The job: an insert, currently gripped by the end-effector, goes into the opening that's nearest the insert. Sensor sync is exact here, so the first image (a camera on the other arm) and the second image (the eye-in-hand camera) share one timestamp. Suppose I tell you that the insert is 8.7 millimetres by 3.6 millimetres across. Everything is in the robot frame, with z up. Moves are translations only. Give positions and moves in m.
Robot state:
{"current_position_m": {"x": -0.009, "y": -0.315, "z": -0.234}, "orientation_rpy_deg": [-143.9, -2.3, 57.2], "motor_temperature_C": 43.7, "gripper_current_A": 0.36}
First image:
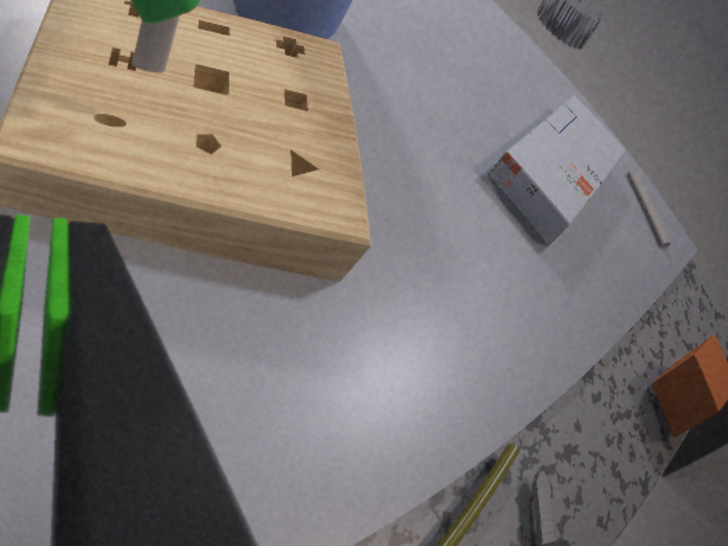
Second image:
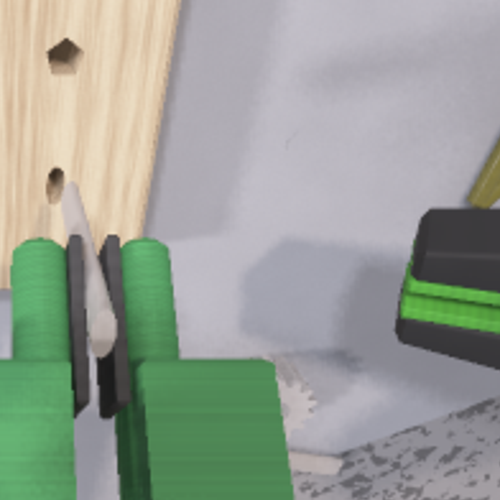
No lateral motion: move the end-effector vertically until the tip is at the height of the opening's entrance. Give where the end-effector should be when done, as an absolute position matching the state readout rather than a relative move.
{"x": -0.009, "y": -0.315, "z": -0.255}
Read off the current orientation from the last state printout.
[-143.9, -2.3, 57.2]
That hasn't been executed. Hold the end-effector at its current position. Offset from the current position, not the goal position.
{"x": 0.000, "y": 0.000, "z": 0.000}
